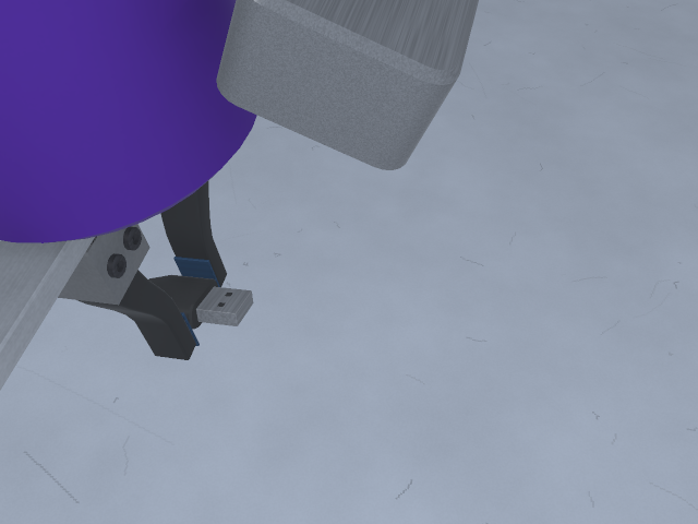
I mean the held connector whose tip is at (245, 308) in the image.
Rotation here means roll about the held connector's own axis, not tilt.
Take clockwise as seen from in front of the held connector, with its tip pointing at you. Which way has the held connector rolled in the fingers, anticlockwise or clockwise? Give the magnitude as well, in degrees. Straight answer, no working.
clockwise, 19°
